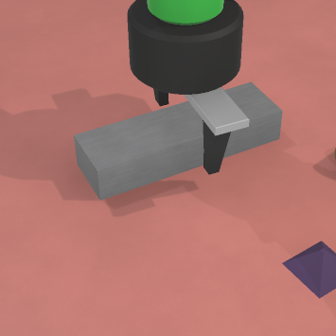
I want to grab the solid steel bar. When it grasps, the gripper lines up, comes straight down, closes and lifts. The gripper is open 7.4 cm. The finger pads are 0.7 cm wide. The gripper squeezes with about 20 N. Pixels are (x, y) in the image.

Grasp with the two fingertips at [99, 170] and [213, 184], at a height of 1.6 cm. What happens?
A finger hits the solid steel bar on the way in.
